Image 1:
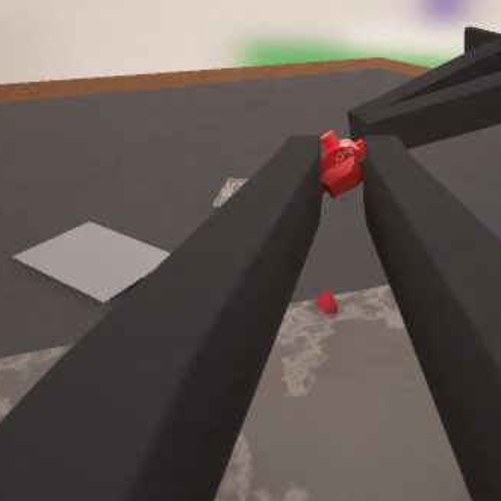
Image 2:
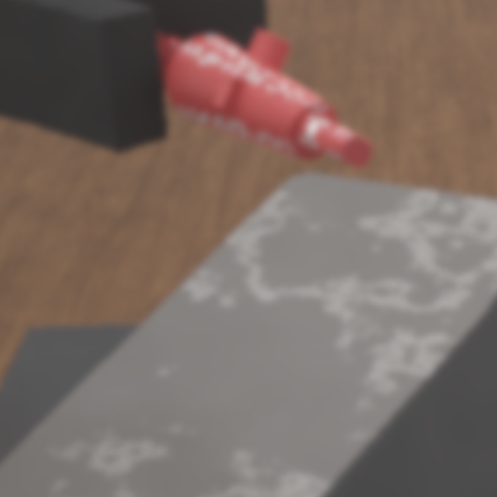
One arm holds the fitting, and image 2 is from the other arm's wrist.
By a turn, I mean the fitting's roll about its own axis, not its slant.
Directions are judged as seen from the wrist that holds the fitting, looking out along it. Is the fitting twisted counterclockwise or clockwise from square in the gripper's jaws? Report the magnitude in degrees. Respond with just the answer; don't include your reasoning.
Counterclockwise, 31 degrees
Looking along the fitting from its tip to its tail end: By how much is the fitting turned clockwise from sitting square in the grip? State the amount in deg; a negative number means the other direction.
31
